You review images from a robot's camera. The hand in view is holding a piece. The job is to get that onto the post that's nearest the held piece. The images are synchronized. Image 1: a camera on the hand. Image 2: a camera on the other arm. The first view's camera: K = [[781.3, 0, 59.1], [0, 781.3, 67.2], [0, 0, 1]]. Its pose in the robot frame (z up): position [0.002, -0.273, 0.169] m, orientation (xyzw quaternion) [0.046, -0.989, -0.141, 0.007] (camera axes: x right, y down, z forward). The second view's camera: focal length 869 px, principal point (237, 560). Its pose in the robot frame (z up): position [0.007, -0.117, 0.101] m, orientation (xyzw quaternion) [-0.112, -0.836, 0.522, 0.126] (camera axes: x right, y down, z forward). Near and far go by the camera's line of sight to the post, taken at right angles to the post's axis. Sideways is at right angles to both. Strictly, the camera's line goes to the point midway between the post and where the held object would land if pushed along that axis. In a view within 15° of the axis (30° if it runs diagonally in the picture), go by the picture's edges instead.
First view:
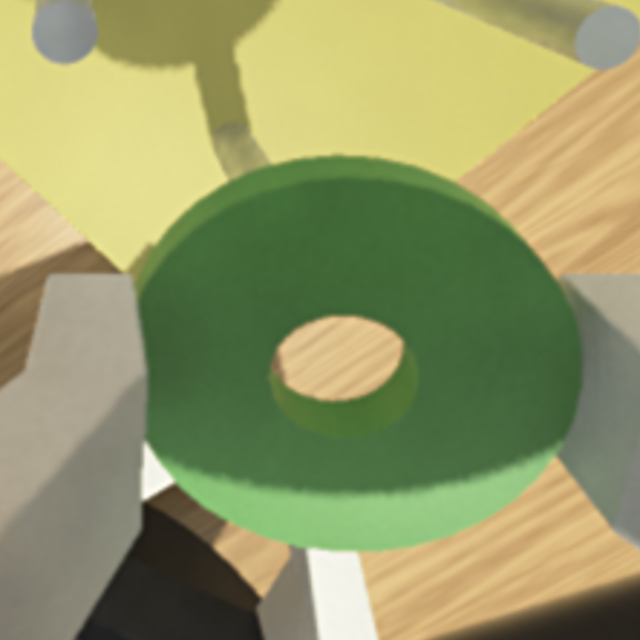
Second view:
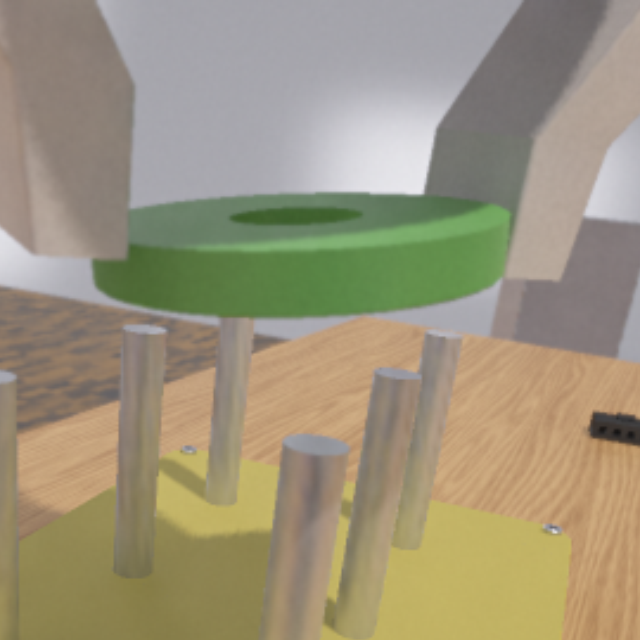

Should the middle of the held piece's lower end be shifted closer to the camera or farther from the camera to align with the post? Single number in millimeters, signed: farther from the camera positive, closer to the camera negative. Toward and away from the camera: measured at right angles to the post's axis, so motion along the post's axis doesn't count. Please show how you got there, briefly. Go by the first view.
The first view: leading end at (332, 343), post at (309, 276)
The second view: leading end at (295, 271), post at (316, 444)
Let g be the gap along the axis, d the offset away from the first view's camera, and s the offset to the right in the first view
s ≈ -1.7 mm
In the first view it looks 7.8 mm out along the axis: 0.58 g + 0.82 d + 0.01 s = 7.8
In the second view it looks 20.3 mm out along the axis: 0.96 g - 0.14 d + 0.25 s = 20.3
Solving: g = 20.8 mm, d = -5.2 mm
=> 5.2
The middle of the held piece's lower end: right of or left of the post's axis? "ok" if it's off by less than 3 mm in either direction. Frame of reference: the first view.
ok
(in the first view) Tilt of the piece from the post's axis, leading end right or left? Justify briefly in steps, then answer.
Leading end at (332, 343)
10 mm back along its center line: (350, 401)
If it were straight, that would be at (363, 401)
The difference has a component of 11.8 px left
At about 9.47 px/mm, that's 11.8 / 9.47 = 1.2 mm
Its rear end leans asin(1.2 / 10) = 7° that way, so its leading end points right
=> right
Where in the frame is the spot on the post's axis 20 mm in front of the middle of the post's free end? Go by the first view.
(360, 365)
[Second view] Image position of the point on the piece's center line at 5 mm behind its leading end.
(295, 227)
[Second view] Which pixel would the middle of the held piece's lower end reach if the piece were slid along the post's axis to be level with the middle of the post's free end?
(276, 437)
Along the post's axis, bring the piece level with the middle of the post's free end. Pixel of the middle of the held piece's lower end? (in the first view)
(283, 254)
